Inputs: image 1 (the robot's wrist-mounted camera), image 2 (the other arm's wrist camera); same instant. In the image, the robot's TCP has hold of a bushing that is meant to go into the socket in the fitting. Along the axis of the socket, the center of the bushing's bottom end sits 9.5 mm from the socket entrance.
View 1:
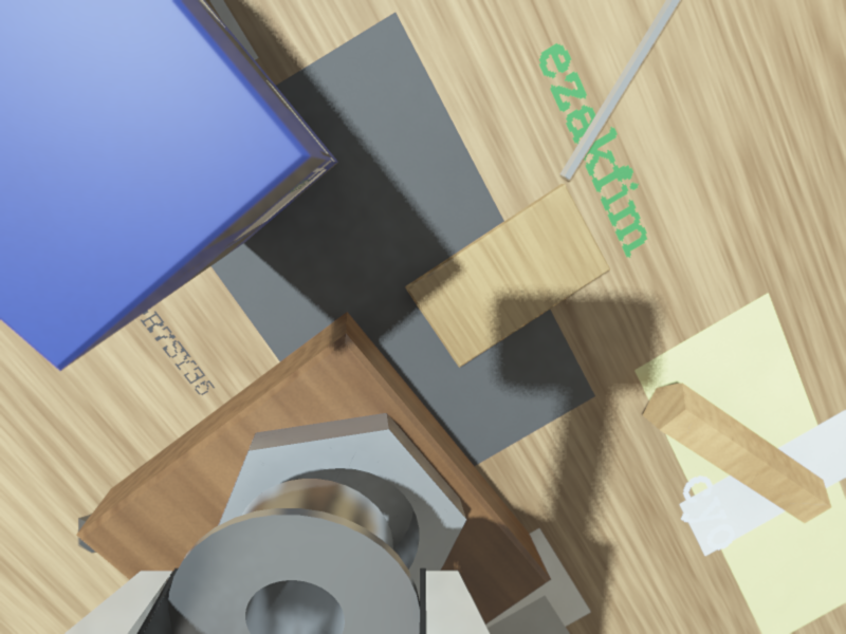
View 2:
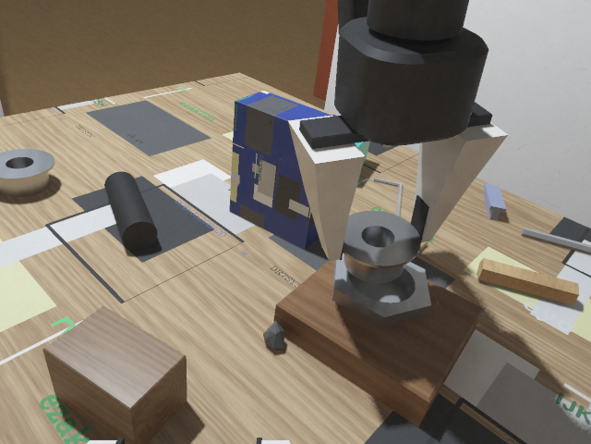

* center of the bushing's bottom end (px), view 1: (314, 546)
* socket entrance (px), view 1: (337, 541)
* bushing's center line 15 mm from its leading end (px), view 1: (301, 595)
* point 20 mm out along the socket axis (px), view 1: (335, 599)
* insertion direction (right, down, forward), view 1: [-0.12, -0.27, 0.96]
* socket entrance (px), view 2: (381, 278)
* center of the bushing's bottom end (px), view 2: (373, 261)
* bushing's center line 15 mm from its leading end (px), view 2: (376, 244)
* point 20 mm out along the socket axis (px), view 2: (388, 254)
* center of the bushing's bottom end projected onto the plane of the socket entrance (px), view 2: (370, 272)
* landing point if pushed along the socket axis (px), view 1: (317, 521)
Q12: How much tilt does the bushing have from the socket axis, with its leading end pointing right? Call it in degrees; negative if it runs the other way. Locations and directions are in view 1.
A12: 7
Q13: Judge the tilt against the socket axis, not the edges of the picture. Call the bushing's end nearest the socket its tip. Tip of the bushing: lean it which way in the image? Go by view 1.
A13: Left
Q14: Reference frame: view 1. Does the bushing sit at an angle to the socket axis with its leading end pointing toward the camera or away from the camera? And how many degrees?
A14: 3° toward
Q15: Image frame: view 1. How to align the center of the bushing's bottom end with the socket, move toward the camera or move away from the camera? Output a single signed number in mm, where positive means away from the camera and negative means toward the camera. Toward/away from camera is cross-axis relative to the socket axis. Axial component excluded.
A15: 5.9
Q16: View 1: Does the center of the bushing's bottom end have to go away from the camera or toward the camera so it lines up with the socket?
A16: away
